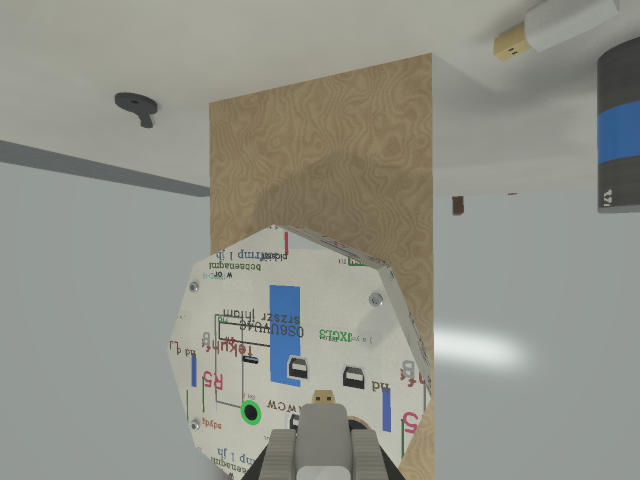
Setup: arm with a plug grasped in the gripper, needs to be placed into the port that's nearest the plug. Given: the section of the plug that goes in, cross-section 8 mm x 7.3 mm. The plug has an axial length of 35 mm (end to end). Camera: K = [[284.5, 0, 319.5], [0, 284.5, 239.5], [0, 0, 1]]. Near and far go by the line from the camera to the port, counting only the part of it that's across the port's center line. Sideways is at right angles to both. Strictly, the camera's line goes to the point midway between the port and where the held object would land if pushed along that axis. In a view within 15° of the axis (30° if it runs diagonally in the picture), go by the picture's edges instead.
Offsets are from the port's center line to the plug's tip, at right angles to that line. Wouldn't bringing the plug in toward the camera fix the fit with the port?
Yes
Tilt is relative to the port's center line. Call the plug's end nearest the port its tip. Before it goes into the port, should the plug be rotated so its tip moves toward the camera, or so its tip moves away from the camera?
It should be rotated so its tip moves toward the camera.
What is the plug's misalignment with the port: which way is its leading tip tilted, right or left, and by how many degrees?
Left, 17.7 degrees
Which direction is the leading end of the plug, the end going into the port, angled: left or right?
left
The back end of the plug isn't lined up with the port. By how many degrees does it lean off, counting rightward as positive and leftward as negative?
+17.7°
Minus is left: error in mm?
-5.0 mm
